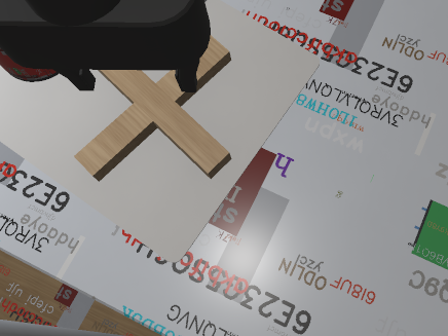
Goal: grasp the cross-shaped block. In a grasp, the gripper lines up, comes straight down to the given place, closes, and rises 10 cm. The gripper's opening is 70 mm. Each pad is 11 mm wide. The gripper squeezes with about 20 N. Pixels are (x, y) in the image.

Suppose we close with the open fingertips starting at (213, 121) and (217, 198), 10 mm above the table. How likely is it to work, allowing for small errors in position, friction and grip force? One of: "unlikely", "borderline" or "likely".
unlikely
